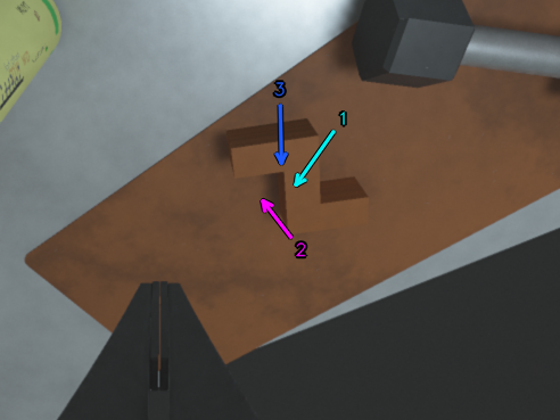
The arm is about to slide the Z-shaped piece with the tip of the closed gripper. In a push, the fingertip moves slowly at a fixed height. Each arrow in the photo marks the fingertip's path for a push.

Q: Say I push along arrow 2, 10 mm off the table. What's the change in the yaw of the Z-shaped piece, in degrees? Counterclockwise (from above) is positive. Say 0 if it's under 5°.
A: -22
